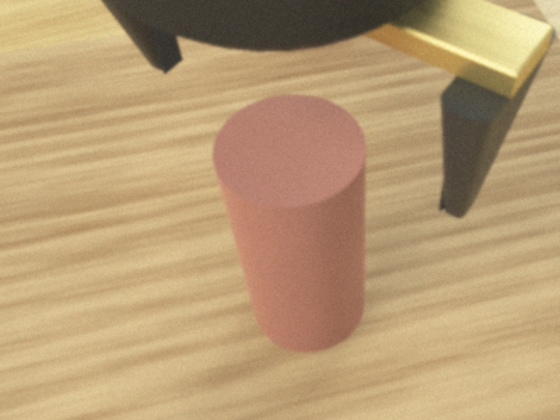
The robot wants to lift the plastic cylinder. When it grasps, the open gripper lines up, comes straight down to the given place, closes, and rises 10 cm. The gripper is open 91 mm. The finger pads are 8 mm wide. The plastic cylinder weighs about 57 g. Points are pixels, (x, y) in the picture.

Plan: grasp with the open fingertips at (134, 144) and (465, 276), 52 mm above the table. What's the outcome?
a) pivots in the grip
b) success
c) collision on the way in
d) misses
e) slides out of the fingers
b
